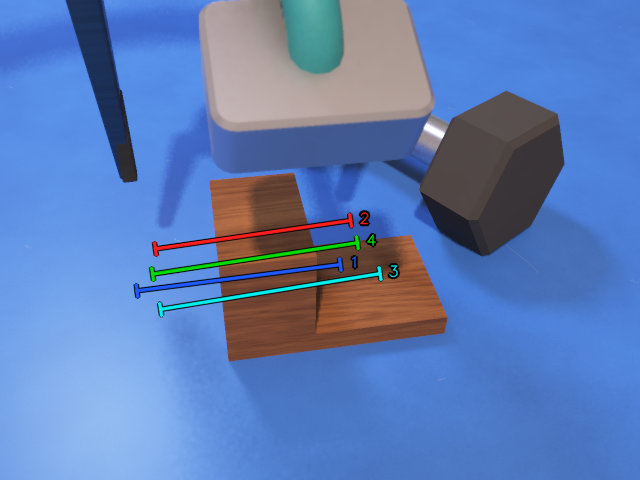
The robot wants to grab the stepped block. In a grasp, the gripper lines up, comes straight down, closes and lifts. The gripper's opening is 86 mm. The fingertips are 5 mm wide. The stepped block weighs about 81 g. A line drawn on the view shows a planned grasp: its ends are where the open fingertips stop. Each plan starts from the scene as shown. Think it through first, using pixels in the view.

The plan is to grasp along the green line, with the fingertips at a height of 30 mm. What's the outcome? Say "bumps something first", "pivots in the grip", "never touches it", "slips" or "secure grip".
Open fingertips: [152, 274] and [357, 242]
Way in: clear.
The fingers overlap it by 22 mm from their tips.
Width at the pads: 36 mm
Once gripped, the pads press on it head-on.
Weight: about 81 g
Center of mass: [287, 270], 12 mm horizontally from the middle of where it's gripped
The pads can hold that.
Answer: secure grip

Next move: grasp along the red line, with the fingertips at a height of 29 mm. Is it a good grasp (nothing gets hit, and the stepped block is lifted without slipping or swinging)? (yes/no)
Open fingertips: [155, 248] and [350, 220]
Way in: clear.
The fingers overlap it by 24 mm from their tips.
Width at the pads: 36 mm
Once gripped, the pads press on it head-on.
Weight: about 81 g
Center of mass: [287, 270], 21 mm horizontally from the middle of where it's gripped
The pads can hold that.
Answer: yes
